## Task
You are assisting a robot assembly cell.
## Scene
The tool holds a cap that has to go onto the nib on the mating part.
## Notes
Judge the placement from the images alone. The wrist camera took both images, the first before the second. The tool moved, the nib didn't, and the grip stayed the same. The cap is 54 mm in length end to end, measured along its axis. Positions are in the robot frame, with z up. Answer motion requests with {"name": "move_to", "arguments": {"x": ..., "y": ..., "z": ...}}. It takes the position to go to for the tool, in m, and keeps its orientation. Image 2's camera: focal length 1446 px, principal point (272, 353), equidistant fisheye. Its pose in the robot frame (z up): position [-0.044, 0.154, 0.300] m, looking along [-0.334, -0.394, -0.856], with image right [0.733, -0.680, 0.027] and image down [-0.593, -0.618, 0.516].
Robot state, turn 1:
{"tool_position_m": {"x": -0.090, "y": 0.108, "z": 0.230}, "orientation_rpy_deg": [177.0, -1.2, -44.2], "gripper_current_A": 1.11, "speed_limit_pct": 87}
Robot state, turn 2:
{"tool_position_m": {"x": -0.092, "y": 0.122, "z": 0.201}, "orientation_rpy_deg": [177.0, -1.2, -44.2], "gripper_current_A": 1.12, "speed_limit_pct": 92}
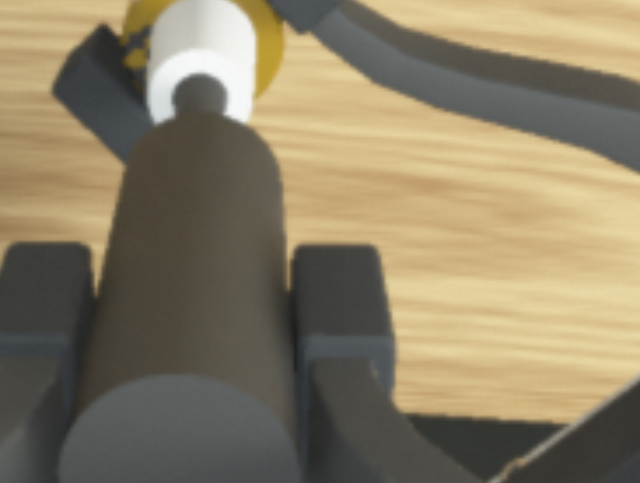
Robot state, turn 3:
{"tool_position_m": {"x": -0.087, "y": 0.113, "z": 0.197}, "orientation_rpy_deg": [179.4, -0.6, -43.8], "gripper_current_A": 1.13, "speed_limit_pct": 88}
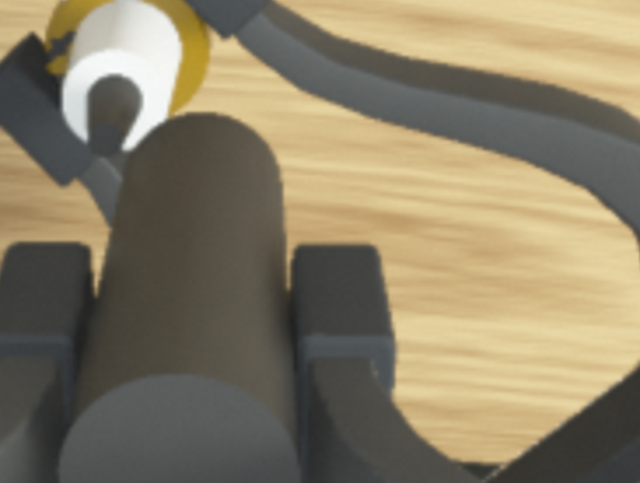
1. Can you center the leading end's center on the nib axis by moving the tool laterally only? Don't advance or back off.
{"name": "move_to", "arguments": {"x": -0.091, "y": 0.123, "z": 0.197}}

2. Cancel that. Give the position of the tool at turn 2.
{"x": -0.092, "y": 0.122, "z": 0.201}
